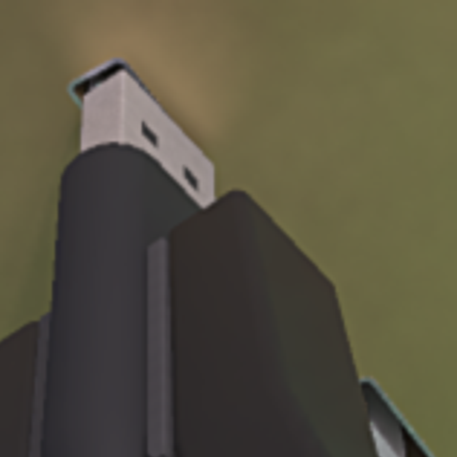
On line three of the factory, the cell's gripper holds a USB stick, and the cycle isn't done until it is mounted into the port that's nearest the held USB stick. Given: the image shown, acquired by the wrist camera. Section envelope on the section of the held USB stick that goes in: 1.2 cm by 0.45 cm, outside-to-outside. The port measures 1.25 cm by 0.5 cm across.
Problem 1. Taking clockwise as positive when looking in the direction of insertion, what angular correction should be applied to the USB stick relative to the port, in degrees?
5°
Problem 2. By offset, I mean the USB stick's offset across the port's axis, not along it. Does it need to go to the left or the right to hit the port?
left
